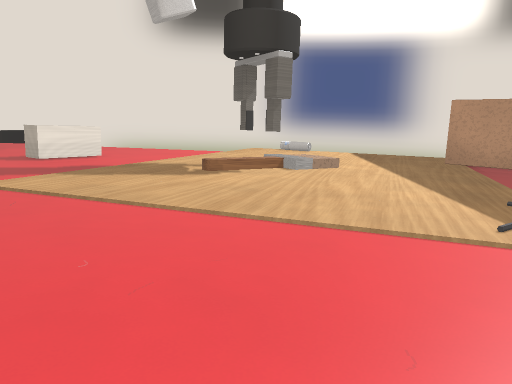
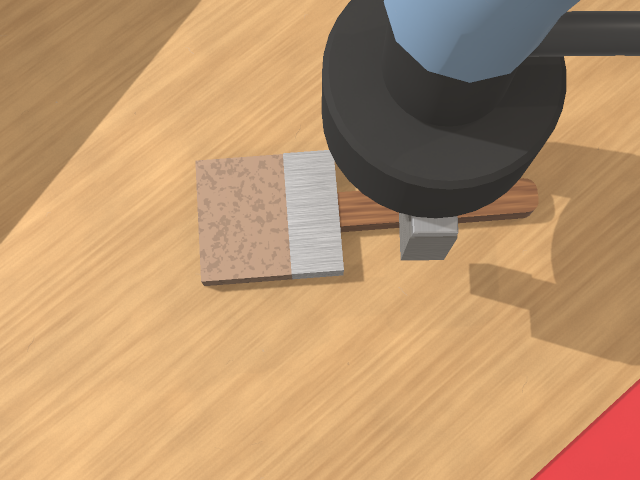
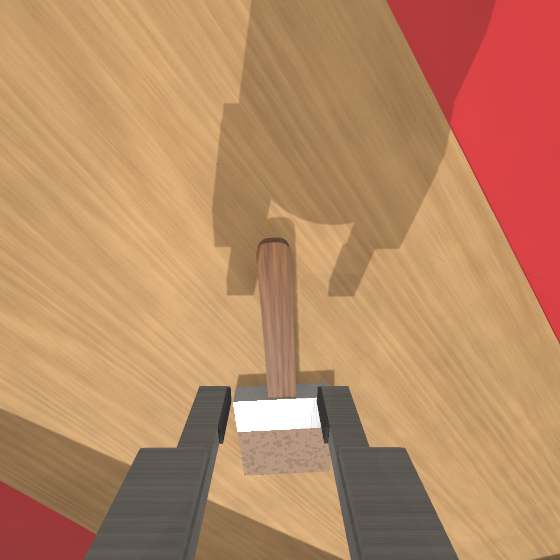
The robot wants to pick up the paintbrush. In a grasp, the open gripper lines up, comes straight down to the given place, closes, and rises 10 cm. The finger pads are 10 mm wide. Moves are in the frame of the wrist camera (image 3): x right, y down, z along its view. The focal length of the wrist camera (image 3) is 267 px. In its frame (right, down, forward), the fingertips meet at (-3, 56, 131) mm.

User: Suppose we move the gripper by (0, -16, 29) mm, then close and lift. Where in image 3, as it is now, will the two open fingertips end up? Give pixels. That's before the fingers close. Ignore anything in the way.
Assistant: (240, 345) and (310, 345)

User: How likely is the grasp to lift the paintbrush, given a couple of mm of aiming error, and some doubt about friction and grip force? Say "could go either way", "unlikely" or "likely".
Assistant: could go either way

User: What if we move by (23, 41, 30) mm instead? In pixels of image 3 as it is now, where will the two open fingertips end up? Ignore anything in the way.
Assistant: (278, 441) and (348, 441)

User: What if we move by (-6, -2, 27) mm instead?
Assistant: (228, 370) and (299, 370)

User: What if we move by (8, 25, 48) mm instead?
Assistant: (256, 399) and (319, 399)

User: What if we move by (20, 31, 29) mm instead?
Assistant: (272, 425) and (343, 425)

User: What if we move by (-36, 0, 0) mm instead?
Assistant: (157, 393) and (243, 393)
